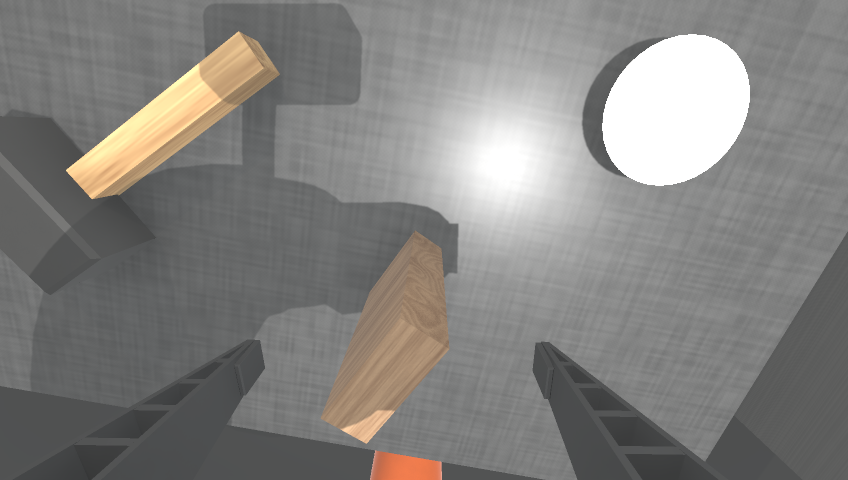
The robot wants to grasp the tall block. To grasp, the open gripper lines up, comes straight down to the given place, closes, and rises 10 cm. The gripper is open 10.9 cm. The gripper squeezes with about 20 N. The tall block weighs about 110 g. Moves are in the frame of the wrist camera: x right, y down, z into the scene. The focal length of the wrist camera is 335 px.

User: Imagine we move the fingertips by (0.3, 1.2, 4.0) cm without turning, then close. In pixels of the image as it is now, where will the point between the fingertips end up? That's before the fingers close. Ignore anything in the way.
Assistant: (408, 351)

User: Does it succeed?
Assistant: Yes.

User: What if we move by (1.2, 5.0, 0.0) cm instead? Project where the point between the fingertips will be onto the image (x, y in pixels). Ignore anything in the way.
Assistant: (427, 478)

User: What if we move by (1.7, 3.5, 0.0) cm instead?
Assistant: (439, 441)
